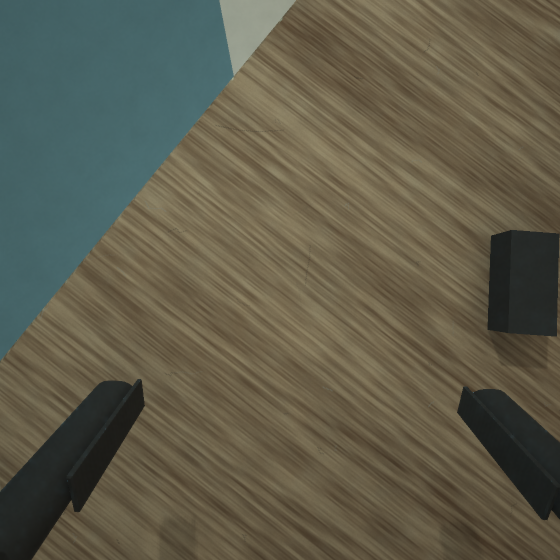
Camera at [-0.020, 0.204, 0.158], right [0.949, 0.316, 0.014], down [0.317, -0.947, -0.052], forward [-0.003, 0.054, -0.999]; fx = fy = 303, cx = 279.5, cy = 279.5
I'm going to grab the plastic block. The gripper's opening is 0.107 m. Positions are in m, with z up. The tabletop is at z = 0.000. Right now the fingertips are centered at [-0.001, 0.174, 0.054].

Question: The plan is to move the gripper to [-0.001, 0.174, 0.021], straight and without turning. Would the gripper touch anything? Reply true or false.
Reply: false
